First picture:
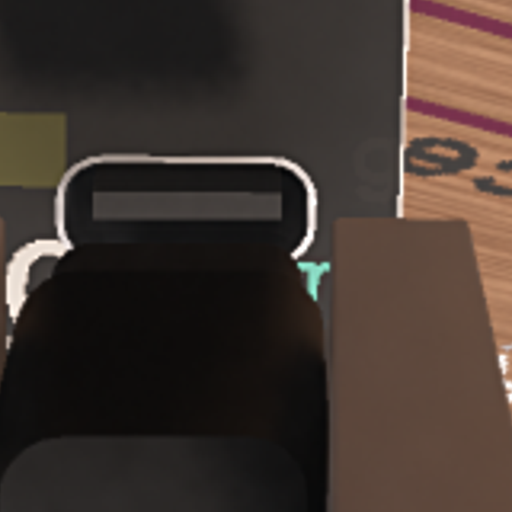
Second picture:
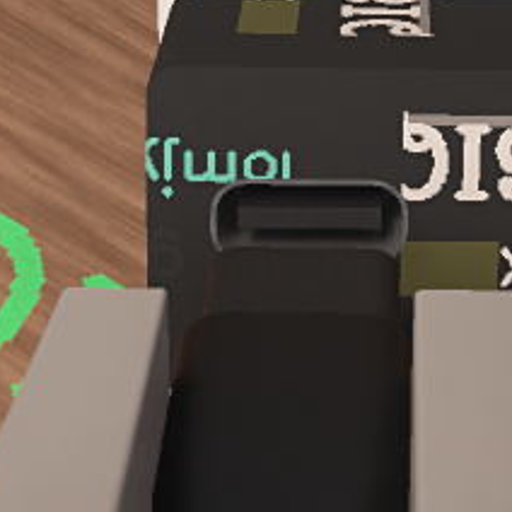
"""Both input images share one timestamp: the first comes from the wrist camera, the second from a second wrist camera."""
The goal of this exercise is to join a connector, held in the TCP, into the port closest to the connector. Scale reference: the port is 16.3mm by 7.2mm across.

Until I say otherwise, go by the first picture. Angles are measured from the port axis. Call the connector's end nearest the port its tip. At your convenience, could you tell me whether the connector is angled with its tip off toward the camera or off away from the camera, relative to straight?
Away
